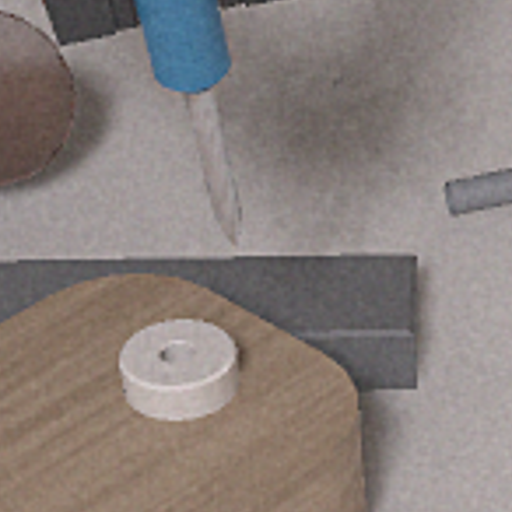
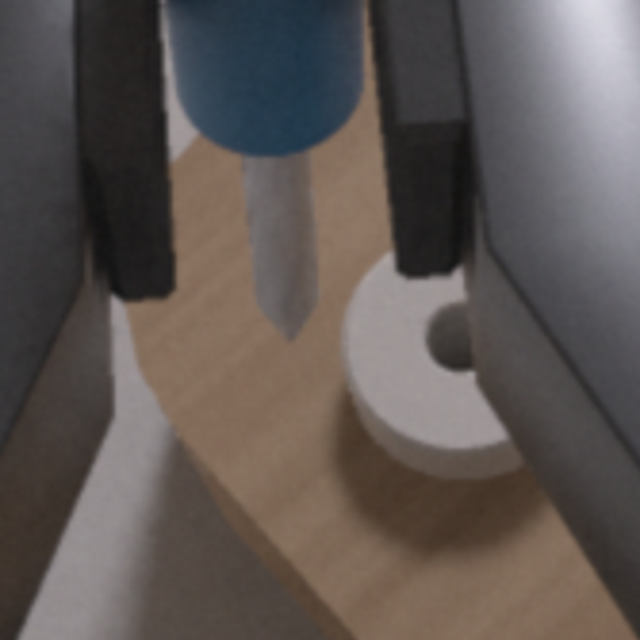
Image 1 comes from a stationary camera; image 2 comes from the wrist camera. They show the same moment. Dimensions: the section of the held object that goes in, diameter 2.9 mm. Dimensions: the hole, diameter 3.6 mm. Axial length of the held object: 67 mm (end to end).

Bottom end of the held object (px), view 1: (235, 245)
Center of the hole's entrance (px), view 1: (177, 351)
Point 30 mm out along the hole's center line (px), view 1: (139, 99)
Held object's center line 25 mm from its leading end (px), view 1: (187, 47)
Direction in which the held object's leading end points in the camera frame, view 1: [0.07, 0.60, 0.80]
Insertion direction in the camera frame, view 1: [0.01, 0.71, 0.70]
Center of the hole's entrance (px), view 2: (460, 338)
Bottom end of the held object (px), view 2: (290, 337)
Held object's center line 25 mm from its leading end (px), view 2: (267, 46)
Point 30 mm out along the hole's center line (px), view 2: (411, 96)
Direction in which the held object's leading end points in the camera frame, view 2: [0.04, 0.53, 0.85]
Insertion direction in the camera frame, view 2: [0.13, 0.40, 0.90]
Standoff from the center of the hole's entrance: 10.4 mm
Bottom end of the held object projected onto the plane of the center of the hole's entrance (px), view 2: (316, 404)
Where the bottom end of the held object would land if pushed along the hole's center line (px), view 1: (245, 327)

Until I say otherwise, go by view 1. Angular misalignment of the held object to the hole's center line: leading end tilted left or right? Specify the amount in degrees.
Right, 5 deg

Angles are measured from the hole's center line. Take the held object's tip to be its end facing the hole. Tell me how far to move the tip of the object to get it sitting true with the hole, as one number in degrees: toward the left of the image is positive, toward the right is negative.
5°

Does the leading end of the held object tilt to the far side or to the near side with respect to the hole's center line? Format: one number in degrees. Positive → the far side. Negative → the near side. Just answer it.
8

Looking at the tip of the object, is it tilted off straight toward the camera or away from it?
Away

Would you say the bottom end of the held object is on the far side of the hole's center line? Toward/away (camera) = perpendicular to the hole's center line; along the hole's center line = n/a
Yes

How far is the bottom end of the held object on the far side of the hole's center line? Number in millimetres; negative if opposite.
3.0
